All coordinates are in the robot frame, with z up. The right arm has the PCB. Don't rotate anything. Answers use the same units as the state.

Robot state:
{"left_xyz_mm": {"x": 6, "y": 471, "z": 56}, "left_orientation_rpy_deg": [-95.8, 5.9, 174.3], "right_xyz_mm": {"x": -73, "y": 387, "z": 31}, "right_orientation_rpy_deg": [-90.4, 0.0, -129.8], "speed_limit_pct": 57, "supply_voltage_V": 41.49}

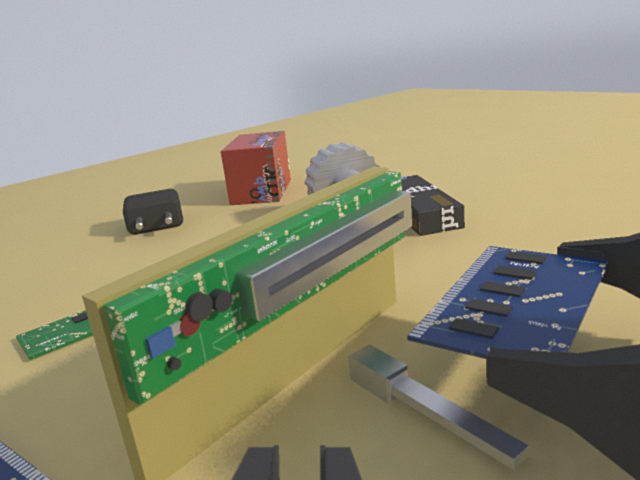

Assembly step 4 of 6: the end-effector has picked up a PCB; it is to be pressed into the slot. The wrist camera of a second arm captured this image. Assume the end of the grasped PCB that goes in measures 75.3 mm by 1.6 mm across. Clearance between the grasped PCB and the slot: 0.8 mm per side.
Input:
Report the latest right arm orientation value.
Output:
[-90.4, 0.0, -129.8]
